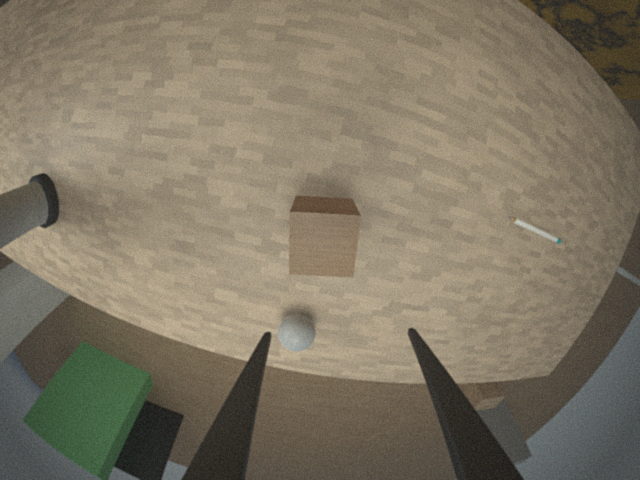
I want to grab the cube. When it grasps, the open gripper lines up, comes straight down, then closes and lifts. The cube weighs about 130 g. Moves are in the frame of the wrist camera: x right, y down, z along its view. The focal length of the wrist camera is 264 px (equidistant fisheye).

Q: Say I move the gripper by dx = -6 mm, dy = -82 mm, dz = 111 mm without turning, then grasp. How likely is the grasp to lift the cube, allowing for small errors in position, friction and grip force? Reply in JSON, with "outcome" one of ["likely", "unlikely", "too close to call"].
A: {"outcome": "too close to call"}
